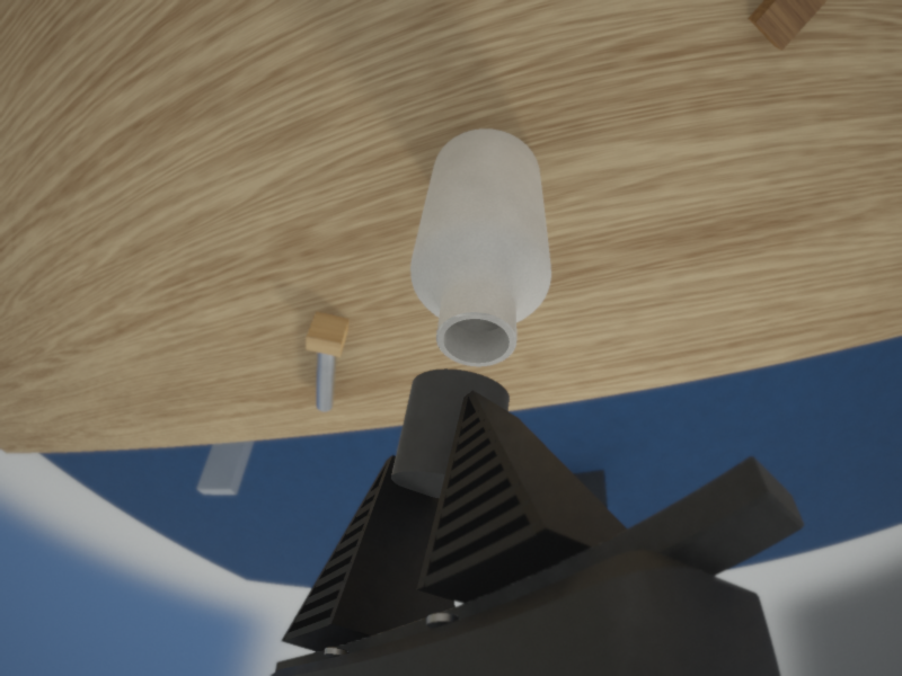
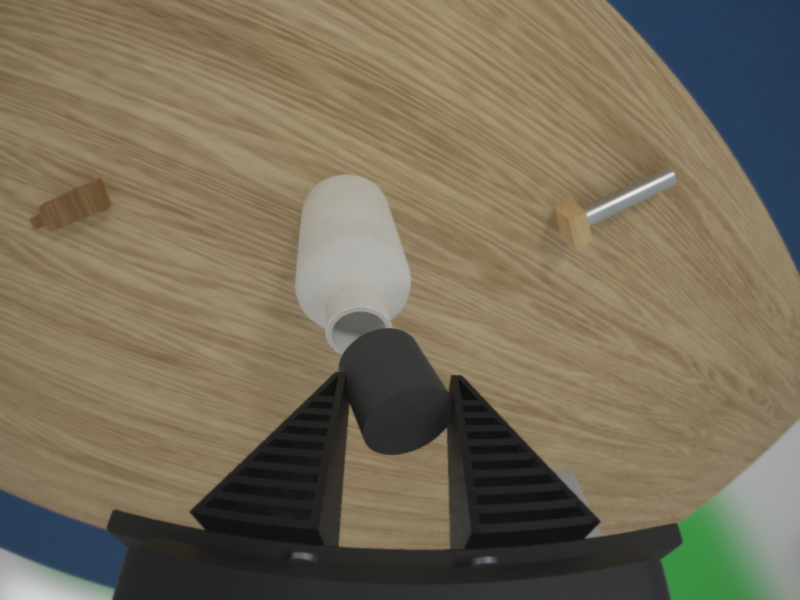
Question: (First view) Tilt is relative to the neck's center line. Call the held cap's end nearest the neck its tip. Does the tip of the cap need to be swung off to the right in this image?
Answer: No.
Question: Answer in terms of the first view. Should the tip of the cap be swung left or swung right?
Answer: It should be swung left.
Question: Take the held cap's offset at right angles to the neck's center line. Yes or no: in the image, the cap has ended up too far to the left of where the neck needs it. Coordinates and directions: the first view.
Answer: Yes
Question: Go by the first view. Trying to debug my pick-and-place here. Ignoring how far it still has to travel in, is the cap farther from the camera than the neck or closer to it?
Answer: Farther
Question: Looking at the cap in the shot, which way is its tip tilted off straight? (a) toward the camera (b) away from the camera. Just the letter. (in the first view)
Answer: a
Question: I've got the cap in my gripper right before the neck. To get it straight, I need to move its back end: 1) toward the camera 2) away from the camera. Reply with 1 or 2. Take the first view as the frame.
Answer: 1
